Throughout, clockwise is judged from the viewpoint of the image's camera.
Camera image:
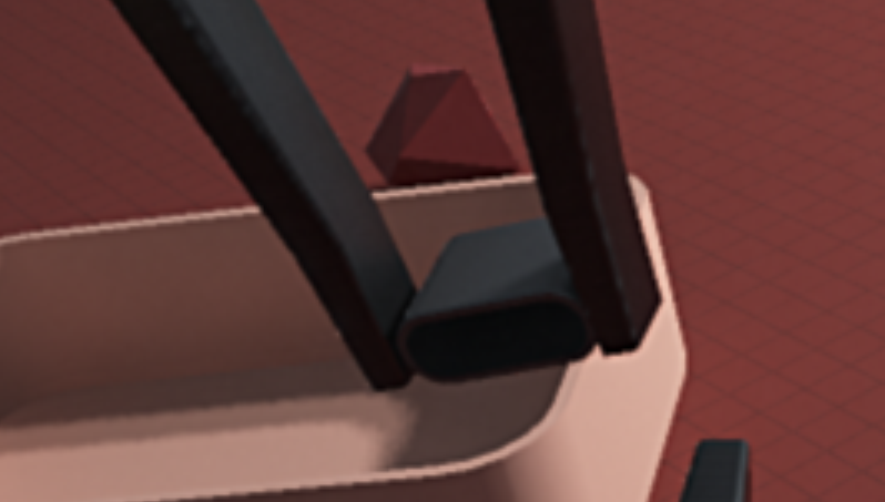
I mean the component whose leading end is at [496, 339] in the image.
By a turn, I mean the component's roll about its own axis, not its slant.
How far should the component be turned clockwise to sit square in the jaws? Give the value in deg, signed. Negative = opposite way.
1
